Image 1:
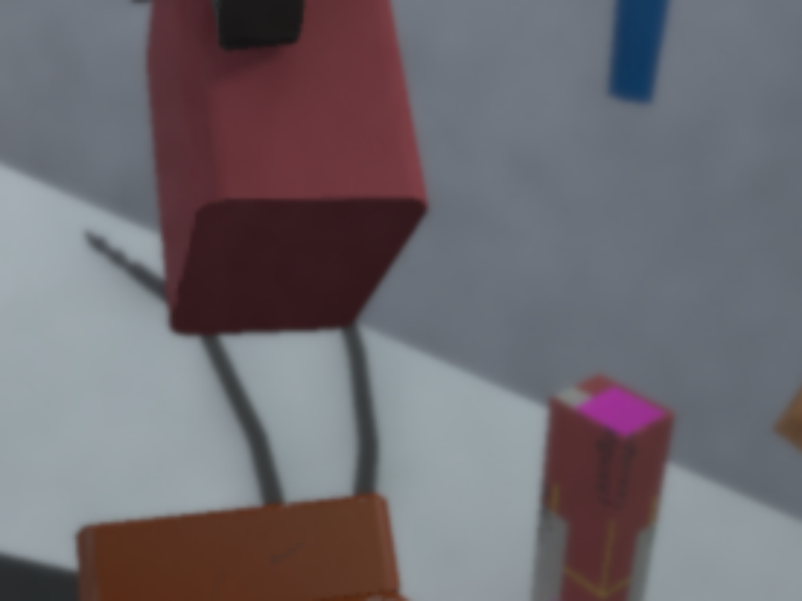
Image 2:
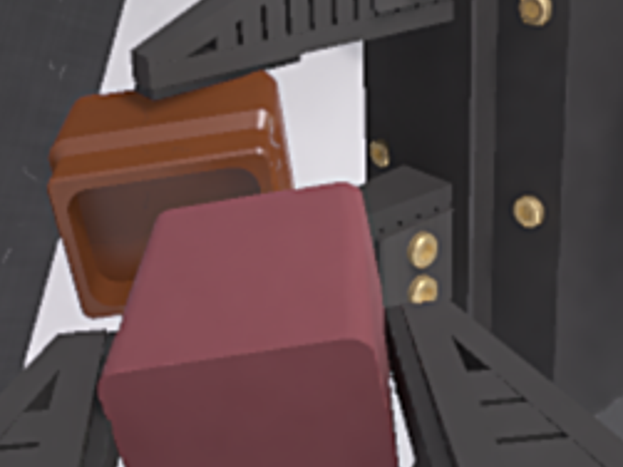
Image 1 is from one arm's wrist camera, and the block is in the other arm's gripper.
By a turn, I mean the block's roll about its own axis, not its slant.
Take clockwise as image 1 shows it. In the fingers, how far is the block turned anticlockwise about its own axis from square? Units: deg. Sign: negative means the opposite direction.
-9.2
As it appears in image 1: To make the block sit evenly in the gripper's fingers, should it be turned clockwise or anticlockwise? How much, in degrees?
anticlockwise, 9.2 deg
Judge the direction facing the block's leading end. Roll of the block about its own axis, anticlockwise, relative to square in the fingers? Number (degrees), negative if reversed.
-9.2
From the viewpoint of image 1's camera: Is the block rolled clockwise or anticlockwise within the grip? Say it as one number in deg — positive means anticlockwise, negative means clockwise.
-9.2
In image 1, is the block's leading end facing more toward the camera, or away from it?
toward
